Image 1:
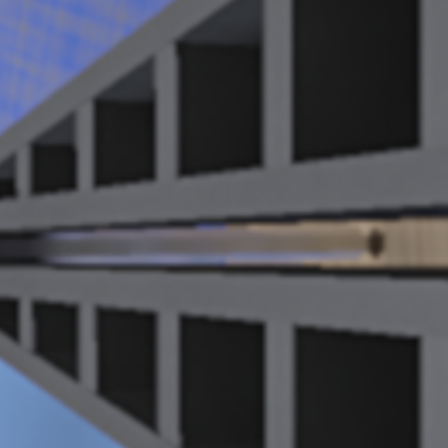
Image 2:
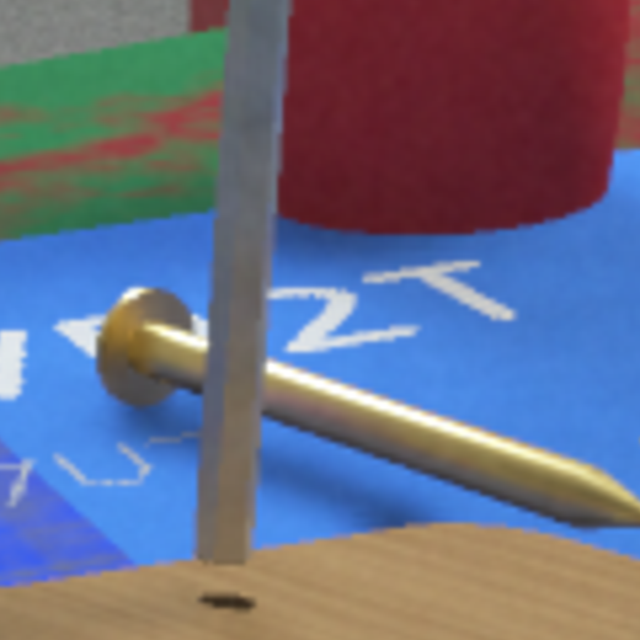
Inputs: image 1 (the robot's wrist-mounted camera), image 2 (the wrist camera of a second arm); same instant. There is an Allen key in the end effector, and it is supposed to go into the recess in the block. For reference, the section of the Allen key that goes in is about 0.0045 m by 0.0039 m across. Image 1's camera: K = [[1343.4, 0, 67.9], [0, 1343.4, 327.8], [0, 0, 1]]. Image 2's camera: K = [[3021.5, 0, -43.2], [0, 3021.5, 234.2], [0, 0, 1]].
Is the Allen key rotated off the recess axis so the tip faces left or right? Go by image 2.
Right
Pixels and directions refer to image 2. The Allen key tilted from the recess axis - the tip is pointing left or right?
Right
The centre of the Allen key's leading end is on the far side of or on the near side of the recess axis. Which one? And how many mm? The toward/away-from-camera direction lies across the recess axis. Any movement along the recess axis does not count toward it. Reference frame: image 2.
0.6 mm to the near side
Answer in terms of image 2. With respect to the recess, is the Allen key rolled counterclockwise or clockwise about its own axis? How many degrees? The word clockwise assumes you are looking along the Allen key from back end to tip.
Can't tell exactly from this view: probably between 30° clockwise and 1° counterclockwise. I'd look again from closer, or from another side.
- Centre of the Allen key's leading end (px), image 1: [359, 243]
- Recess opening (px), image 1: [375, 243]
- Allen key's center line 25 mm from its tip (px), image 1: [205, 245]
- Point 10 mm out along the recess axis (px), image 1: [315, 244]
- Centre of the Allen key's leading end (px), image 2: [222, 559]
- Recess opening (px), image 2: [227, 601]
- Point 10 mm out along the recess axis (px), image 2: [240, 468]
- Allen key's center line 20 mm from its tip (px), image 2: [240, 291]
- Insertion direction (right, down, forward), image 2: [-0.08, 0.99, 0.14]
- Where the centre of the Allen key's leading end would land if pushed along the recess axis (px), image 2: [218, 602]
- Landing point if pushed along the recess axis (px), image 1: [379, 243]
